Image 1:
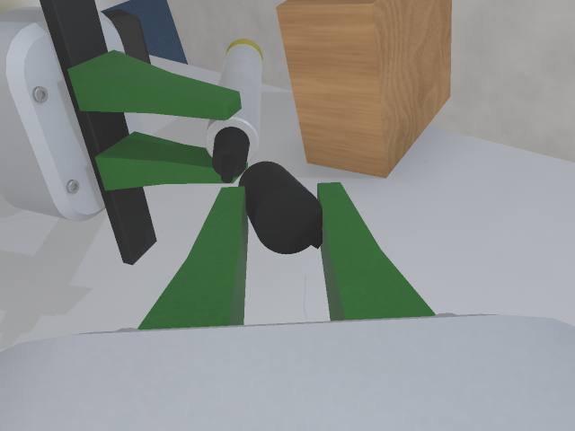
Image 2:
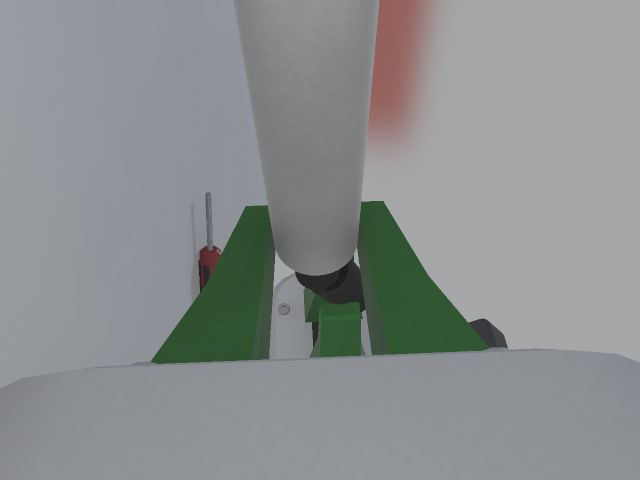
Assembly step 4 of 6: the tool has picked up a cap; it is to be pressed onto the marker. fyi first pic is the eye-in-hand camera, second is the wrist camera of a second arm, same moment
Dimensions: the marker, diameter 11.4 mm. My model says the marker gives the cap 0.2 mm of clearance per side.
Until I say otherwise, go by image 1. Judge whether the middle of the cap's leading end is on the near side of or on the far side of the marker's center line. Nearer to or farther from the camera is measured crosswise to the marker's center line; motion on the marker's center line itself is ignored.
near side
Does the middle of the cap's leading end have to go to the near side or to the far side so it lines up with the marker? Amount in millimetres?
5 mm to the far side
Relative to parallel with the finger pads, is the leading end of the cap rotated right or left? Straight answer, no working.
left
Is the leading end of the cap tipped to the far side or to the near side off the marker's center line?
far side
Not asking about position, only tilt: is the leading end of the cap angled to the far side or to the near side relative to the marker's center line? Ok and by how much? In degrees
18 degrees to the far side
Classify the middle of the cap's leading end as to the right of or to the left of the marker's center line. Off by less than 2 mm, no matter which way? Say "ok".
right
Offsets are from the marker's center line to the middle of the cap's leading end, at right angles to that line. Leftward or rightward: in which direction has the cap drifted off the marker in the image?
Rightward
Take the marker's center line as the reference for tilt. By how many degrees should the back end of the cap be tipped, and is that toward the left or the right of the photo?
8°, toward the left.
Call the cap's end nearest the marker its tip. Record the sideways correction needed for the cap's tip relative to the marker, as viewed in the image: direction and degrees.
Right, 8°
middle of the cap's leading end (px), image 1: (265, 188)
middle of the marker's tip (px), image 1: (226, 178)
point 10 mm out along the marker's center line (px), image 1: (224, 196)
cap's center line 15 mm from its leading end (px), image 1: (276, 203)
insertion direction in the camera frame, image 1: [-0.03, -0.56, 0.83]
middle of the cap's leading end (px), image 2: (327, 269)
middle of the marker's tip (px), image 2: (317, 287)
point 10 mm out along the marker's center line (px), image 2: (318, 304)
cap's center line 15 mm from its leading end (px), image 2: (341, 282)
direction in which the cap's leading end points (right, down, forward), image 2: [-0.29, -0.31, -0.90]
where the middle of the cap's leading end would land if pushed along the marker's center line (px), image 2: (327, 248)
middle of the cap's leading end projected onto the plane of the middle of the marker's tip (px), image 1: (265, 166)
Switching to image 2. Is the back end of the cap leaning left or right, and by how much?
Right, 16°
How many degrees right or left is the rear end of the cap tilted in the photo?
16° right.
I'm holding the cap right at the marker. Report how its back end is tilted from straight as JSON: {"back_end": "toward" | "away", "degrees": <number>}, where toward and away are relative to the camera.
{"back_end": "away", "degrees": 12}
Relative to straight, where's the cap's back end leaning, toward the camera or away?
It's leaning away from the camera.
